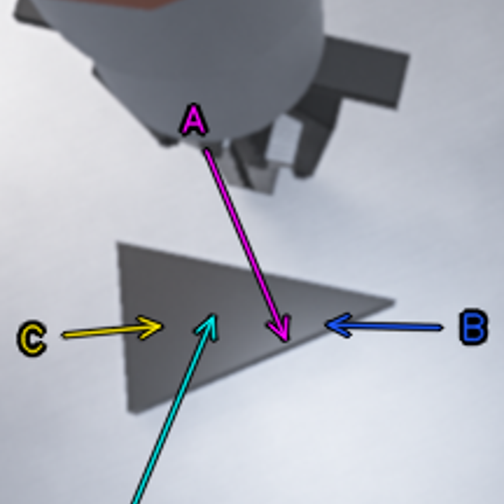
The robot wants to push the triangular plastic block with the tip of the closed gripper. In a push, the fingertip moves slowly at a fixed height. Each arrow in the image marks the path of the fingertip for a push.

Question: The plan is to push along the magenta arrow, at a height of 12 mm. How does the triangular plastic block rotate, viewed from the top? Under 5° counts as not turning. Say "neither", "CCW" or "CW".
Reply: CW
